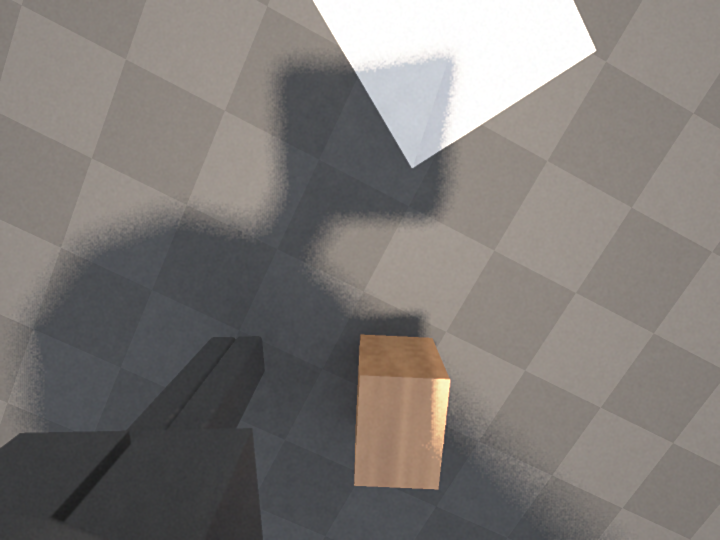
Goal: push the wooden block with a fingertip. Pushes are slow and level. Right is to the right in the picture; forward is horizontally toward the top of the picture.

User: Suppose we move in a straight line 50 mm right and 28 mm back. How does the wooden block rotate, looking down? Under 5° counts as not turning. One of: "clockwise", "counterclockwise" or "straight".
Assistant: counterclockwise

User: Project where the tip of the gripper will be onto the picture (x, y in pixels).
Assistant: (410, 439)

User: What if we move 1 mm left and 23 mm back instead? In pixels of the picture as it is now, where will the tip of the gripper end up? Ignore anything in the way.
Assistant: (240, 424)

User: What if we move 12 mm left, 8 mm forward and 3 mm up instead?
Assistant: (191, 331)
